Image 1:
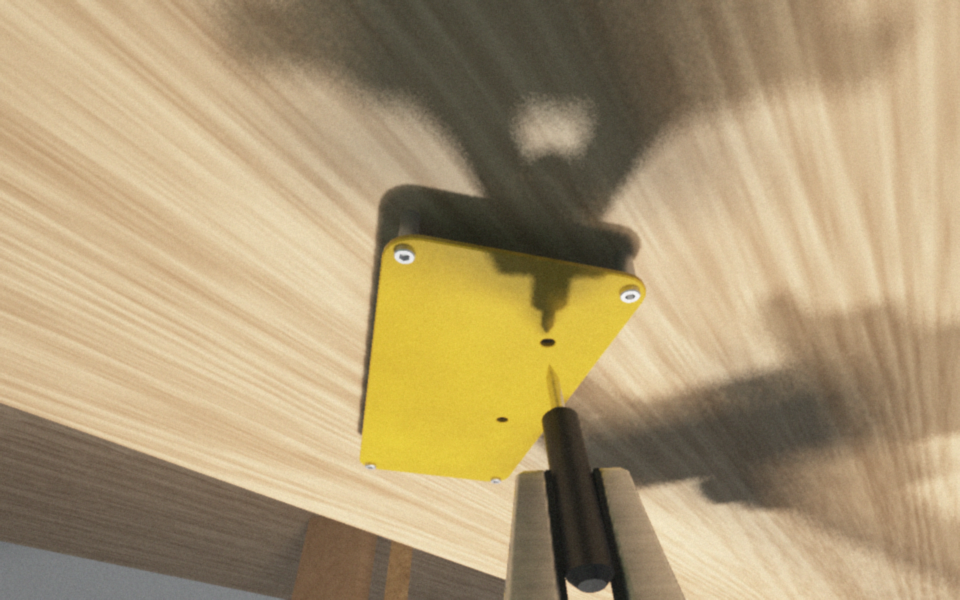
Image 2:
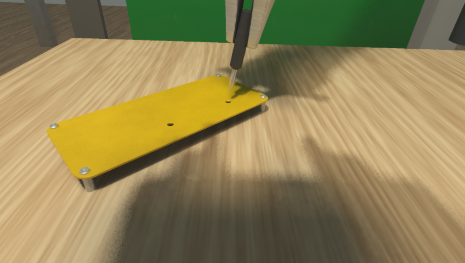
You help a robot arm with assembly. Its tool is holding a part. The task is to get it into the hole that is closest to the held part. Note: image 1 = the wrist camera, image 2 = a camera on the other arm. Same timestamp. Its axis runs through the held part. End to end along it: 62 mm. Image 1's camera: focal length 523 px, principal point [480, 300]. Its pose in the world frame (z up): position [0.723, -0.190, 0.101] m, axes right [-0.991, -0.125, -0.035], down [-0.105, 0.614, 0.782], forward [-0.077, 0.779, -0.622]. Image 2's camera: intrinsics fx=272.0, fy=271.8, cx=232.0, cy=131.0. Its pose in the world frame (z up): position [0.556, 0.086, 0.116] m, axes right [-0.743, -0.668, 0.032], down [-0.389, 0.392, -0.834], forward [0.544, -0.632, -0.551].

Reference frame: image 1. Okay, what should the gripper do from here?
Tilt the part's back end 5° left and 15° farther from the camera, pivoting on its tip. Shift the part 2 mm farther from the camera. Then slide it straight in.
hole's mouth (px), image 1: [547, 343]
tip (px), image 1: [549, 364]
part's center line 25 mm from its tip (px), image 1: [563, 434]
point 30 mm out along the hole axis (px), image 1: [552, 437]
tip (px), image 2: [229, 91]
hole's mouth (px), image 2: [228, 101]
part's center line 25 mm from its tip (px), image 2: [236, 60]
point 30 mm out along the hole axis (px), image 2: [229, 66]
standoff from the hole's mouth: 9 mm
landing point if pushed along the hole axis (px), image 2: [229, 100]
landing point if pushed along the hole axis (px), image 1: [548, 339]

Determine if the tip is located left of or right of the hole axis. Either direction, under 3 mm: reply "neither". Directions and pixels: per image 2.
neither

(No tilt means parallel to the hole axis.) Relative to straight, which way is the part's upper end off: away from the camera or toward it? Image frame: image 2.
Its upper end is off away from the camera.

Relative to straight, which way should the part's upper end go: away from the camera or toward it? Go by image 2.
Its upper end should go toward the camera.
